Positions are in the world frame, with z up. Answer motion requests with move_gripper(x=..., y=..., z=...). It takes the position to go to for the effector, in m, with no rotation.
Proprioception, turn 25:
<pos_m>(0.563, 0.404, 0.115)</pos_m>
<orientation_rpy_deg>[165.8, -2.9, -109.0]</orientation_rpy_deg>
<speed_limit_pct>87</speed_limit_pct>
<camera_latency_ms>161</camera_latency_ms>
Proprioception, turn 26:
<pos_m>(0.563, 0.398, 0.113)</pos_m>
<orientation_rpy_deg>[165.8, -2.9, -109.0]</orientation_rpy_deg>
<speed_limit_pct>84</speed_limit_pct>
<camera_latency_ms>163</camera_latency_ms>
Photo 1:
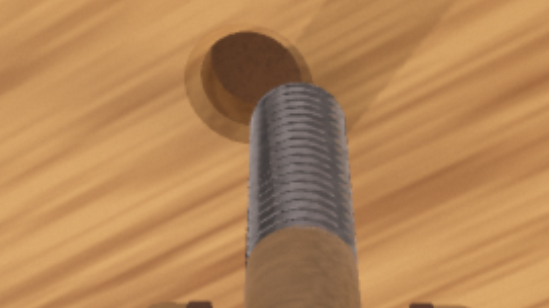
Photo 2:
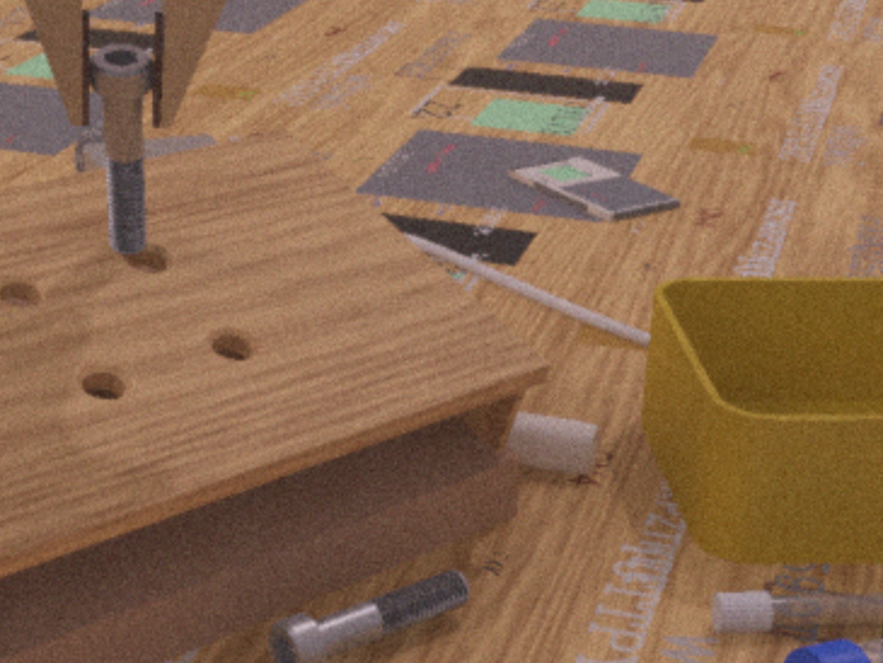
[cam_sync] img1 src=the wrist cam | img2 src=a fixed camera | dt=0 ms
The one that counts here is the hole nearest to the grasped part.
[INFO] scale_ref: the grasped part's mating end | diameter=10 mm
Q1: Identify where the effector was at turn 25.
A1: (0.563, 0.404, 0.115)

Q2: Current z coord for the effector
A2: 0.113 m

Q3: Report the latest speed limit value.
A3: 84%
